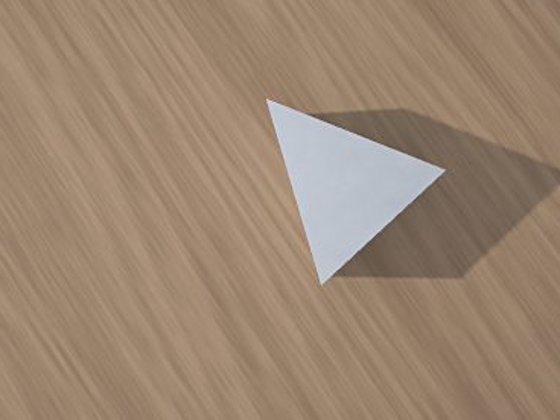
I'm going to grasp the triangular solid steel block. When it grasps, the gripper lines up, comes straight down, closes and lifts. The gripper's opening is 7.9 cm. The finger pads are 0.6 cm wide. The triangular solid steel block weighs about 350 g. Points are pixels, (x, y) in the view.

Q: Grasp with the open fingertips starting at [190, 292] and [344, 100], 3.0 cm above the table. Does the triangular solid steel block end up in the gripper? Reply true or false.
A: false
